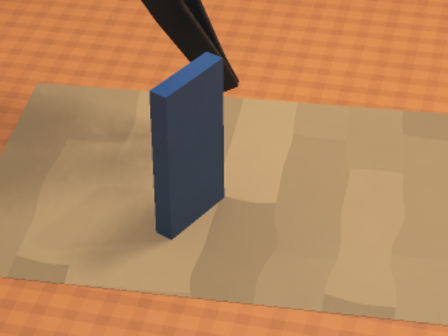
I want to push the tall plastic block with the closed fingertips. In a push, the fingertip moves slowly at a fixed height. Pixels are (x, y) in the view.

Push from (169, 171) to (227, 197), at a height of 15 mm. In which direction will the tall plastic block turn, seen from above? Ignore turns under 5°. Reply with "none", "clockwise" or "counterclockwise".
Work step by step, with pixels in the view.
In the view, it goes mostly right.
The center of mass is at (188, 147). Projected to the push's height, it's at (190, 198).
The push's line passes above the center of mass.
Pushing right, above the center of mass, turns it clockwise.
Answer: clockwise
